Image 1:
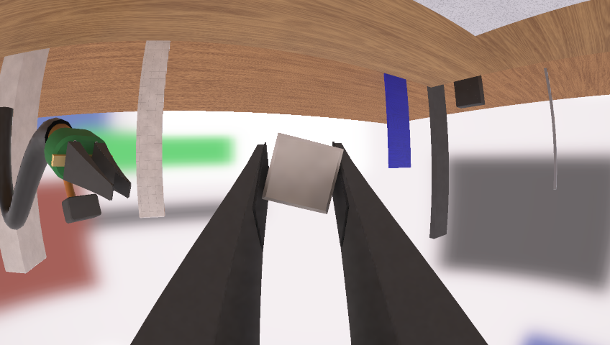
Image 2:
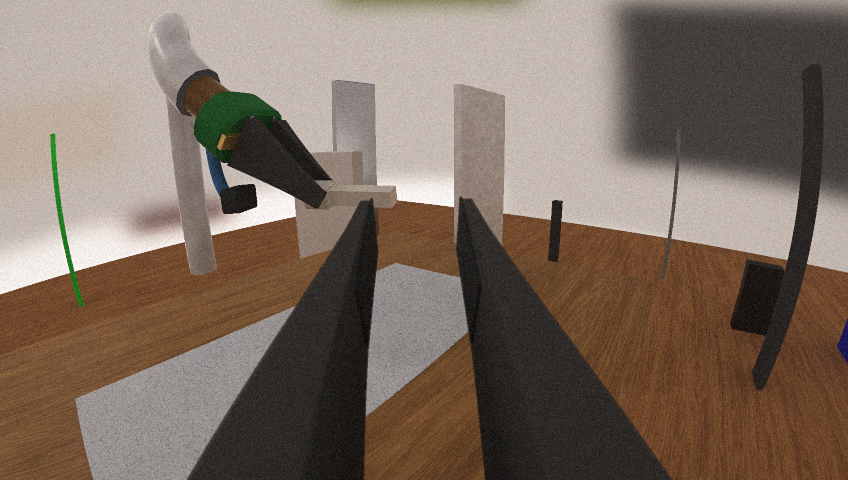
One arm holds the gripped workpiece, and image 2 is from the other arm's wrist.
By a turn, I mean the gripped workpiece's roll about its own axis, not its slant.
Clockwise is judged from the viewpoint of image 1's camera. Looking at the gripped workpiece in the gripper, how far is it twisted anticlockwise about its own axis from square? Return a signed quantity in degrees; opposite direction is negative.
-15.3

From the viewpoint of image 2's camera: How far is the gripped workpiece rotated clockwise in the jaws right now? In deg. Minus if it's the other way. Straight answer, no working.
-15.3

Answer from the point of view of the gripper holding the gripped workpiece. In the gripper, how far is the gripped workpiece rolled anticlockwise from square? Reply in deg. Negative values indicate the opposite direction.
-15.3
